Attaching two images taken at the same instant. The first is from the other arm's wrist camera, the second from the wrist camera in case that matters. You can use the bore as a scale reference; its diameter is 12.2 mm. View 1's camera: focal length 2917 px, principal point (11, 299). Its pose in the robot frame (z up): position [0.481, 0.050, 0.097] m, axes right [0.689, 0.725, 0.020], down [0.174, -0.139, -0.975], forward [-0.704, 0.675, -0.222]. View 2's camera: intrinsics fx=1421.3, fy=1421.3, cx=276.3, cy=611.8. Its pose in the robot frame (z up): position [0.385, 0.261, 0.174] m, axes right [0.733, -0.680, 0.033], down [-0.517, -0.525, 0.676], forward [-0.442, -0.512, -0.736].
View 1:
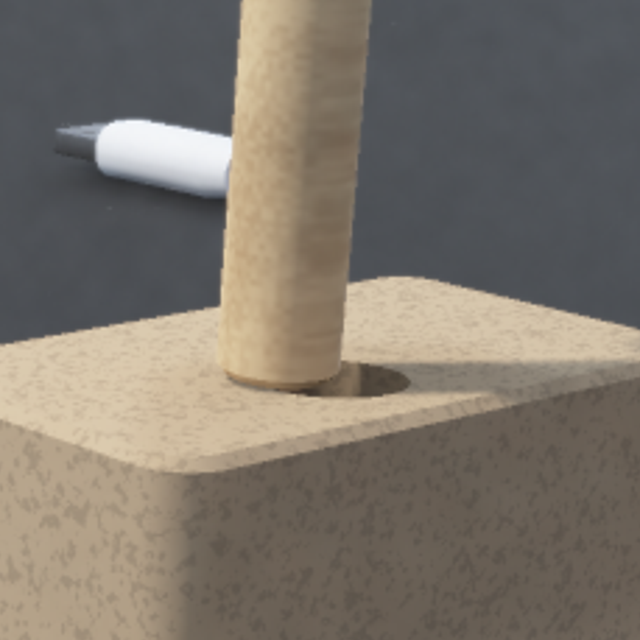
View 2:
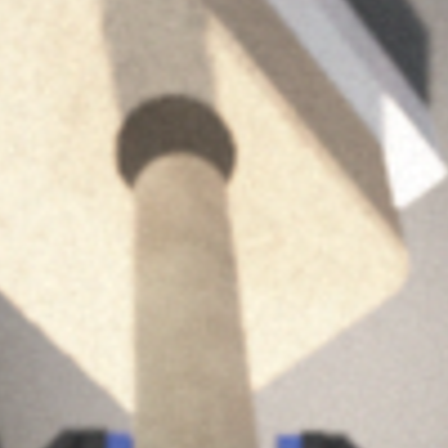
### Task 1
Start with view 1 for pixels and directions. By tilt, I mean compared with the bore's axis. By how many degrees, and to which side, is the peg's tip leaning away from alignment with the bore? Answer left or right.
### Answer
2 degrees, left

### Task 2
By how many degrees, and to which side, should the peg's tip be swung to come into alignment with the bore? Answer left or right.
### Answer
2 degrees, right

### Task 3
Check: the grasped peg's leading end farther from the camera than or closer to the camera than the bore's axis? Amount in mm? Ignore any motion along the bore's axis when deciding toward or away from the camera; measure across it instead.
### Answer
1 mm closer

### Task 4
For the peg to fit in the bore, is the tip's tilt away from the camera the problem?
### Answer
Yes

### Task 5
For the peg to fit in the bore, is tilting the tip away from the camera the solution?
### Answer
No

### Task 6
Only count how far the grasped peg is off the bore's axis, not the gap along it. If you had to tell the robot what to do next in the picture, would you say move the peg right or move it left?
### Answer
I'd say move it right.

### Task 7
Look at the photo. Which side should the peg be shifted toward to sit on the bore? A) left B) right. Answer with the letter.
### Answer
B
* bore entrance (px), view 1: (332, 378)
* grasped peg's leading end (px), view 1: (277, 374)
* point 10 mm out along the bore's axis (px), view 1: (337, 253)
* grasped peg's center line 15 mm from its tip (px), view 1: (292, 186)
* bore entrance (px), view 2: (175, 155)
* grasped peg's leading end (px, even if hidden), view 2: (180, 198)
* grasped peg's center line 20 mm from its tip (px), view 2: (186, 295)
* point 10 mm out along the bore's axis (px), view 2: (173, 202)
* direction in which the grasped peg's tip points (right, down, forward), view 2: [-0.08, -0.65, 0.76]
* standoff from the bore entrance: 0 mm
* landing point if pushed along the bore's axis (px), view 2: (180, 196)
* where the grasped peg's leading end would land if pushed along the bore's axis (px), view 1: (276, 378)

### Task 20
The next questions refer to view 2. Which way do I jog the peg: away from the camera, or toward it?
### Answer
toward

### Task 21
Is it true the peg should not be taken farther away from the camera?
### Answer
Yes
